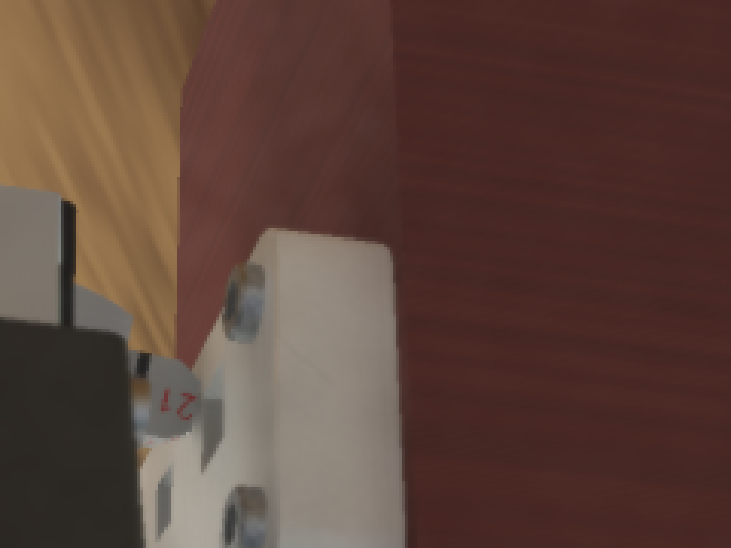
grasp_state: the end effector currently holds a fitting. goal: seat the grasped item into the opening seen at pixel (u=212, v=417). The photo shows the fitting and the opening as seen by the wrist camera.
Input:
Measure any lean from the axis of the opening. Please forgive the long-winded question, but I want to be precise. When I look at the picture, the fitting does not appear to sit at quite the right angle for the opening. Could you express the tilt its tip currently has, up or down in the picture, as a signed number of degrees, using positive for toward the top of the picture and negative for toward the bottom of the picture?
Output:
-5.4°
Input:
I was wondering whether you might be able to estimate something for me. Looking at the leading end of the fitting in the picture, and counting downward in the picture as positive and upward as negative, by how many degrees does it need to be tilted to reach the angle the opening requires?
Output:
-5.4°
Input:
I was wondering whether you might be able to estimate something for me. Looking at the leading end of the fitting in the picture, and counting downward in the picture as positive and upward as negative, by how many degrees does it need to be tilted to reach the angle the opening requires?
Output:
-5.4°
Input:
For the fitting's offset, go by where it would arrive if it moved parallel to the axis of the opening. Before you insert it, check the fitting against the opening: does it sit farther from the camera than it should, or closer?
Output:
Farther
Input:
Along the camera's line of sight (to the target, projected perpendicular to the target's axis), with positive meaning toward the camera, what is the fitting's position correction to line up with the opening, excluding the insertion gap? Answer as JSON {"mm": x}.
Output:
{"mm": 7}
